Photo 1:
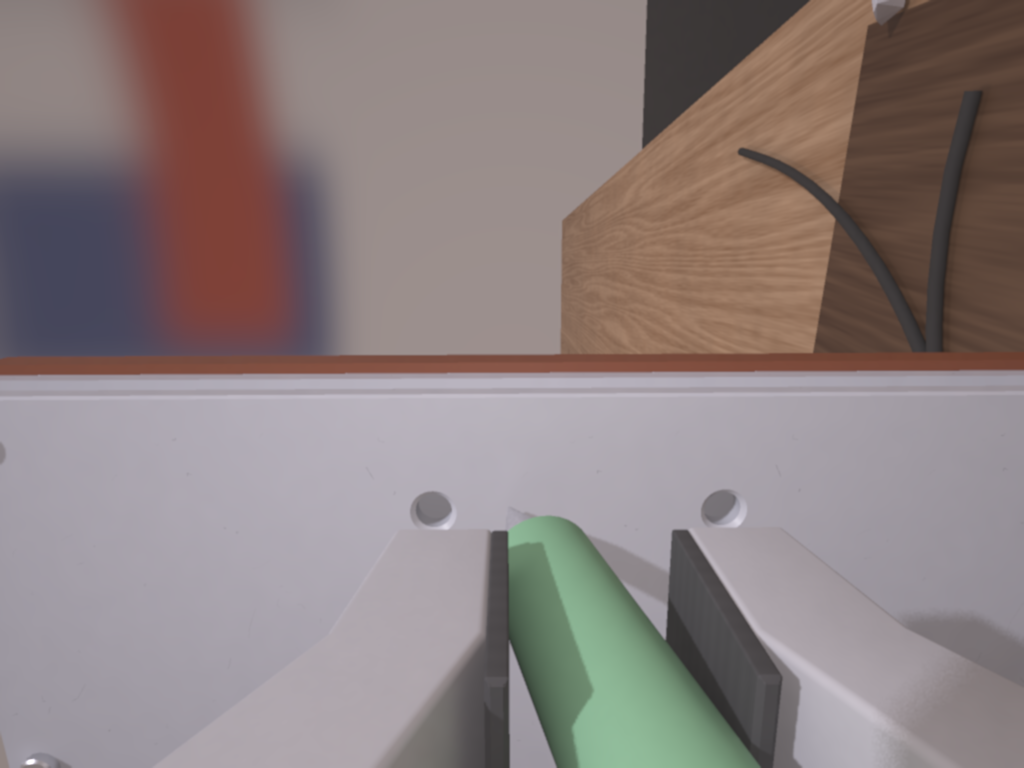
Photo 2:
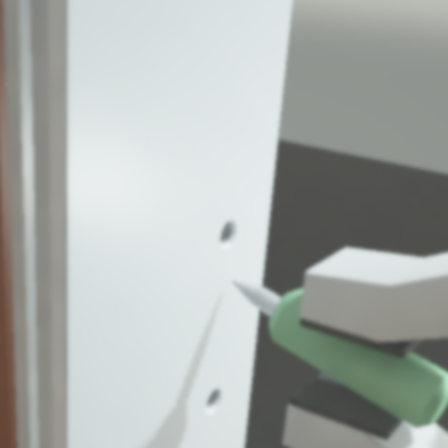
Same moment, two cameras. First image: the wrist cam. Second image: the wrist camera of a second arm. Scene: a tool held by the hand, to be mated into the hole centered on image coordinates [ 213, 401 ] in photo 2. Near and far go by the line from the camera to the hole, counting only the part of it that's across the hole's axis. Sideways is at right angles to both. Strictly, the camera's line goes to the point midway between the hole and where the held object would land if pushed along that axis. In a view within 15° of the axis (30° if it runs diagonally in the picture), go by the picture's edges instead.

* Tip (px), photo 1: [509, 508]
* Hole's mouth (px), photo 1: [723, 510]
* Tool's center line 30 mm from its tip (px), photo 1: [592, 659]
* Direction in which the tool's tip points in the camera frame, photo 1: [-0.24, -0.24, 0.94]
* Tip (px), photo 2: [232, 281]
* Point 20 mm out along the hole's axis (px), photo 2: [291, 432]
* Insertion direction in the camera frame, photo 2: [-0.85, -0.30, 0.44]
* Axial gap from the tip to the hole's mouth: 1.3 mm
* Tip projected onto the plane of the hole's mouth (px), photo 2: [227, 279]
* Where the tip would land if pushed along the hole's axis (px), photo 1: [509, 504]
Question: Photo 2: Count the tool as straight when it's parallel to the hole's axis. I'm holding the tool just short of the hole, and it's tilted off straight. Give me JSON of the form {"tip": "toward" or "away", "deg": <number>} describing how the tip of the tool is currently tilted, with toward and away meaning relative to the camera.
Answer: {"tip": "toward", "deg": 7}
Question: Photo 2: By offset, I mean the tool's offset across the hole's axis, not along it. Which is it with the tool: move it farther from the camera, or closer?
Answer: Move it farther from the camera, 13.3 mm.
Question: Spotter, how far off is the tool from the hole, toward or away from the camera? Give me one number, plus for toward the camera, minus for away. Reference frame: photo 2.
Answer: +13.3 mm
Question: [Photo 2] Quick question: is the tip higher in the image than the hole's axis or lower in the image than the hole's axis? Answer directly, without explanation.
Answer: Higher
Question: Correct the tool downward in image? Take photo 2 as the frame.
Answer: Yes
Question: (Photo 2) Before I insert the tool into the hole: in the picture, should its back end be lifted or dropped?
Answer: Lifted
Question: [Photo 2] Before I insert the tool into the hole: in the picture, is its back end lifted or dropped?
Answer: Dropped
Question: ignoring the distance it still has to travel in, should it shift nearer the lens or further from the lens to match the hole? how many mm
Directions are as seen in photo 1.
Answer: further from the lens, 11.9 mm
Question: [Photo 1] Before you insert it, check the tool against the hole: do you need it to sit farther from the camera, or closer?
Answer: Farther
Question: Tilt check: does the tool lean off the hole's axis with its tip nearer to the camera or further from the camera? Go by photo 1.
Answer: Nearer
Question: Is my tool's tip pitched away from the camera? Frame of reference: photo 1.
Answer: No.
